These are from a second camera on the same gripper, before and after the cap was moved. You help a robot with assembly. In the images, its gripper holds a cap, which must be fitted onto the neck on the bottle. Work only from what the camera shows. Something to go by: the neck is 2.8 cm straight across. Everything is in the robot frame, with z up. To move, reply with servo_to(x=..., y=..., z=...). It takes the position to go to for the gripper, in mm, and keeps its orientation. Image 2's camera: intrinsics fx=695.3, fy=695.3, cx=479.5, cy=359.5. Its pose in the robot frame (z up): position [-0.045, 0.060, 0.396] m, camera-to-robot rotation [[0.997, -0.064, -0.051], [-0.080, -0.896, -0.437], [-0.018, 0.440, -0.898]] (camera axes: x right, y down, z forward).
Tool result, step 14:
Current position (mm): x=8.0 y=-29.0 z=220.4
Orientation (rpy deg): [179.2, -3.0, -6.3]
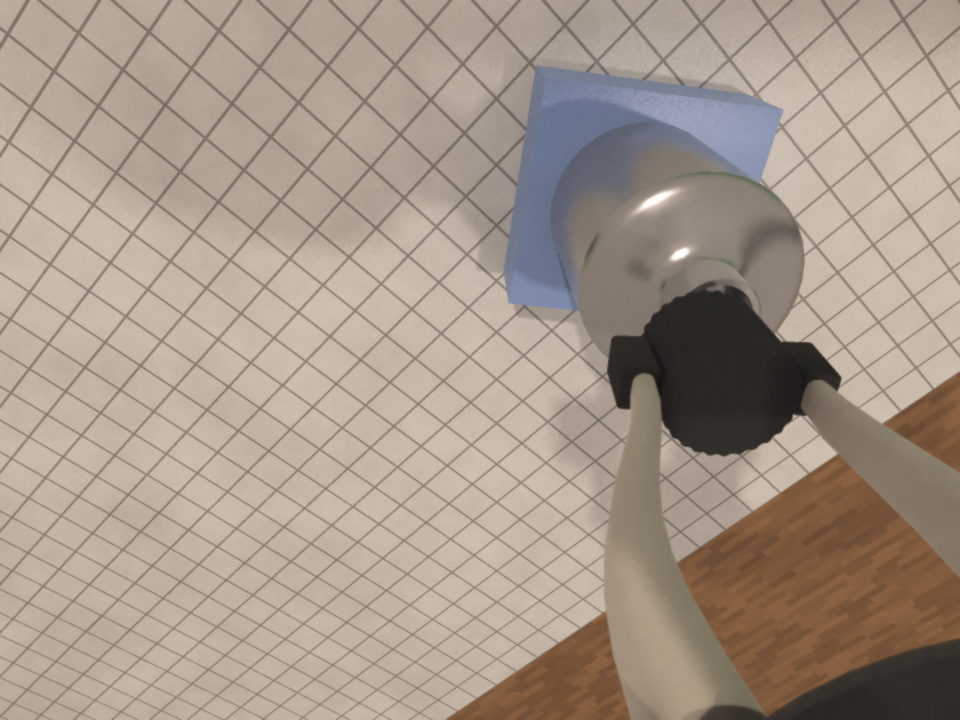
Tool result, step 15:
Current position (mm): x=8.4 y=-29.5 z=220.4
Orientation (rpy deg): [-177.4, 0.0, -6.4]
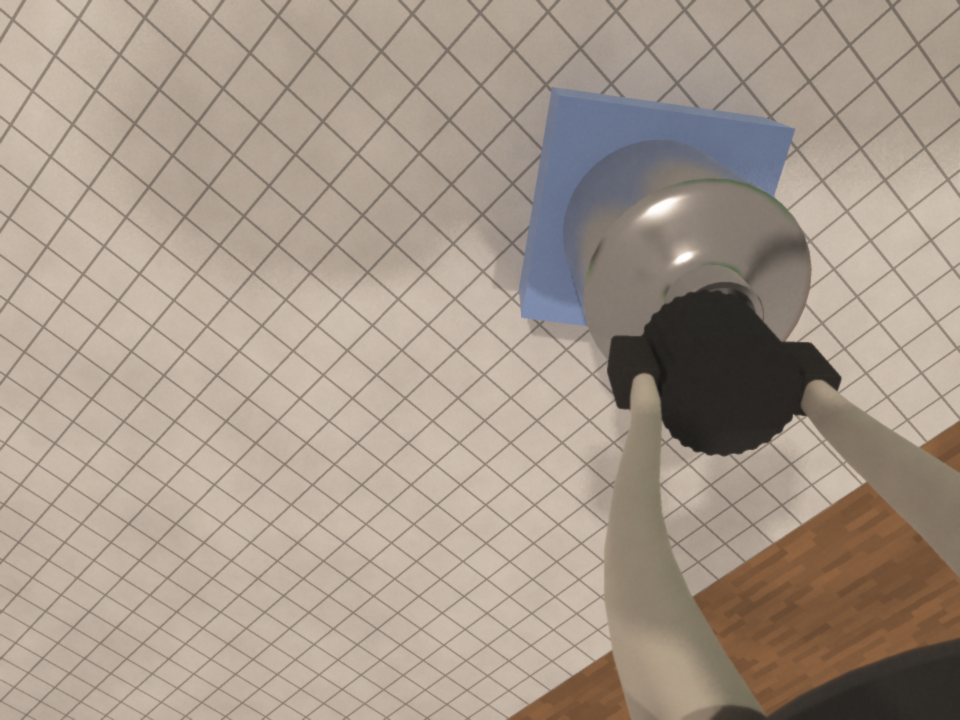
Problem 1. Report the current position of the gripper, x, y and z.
x=8.4 y=-29.5 z=220.4
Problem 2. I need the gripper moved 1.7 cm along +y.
servo_to(x=8.4, y=-12.5, z=220.4)
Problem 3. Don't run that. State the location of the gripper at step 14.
x=8.0 y=-29.0 z=220.4
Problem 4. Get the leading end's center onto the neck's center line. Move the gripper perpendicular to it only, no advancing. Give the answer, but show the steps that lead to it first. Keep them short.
Now at x=8.4 y=-29.5 z=220.4
Move by x=10.1 y=0.3 z=0.0
x: 8.4 + 10.1 = 18.5
y: -29.5 + 0.3 = -29.2
z: 220.4 + 0.0 = 220.4
Answer: servo_to(x=18.5, y=-29.2, z=220.4)
